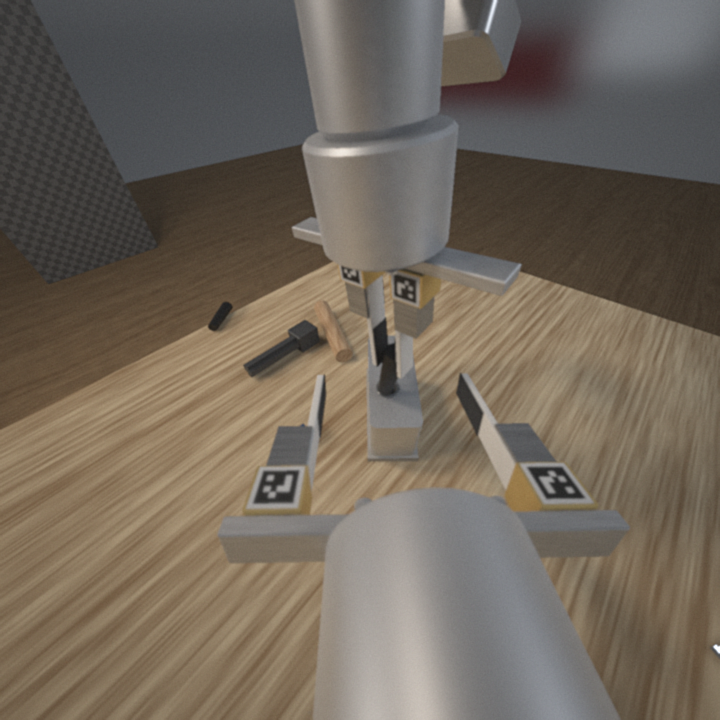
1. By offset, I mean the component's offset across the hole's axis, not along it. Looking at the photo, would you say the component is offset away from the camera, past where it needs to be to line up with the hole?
No
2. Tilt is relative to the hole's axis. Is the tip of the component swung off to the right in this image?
No.
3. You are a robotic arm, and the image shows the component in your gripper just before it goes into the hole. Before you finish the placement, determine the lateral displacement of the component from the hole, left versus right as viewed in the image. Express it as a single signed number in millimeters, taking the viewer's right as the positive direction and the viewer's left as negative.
-1.8 mm
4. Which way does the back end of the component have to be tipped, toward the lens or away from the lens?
Away from the lens
